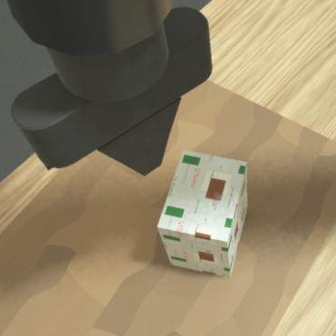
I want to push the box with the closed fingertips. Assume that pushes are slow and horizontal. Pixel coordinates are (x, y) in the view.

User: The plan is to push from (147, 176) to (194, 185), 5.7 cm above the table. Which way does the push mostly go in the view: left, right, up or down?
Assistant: right

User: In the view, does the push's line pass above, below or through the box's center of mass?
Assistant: Above it

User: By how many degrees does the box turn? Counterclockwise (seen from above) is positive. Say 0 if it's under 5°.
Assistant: -26
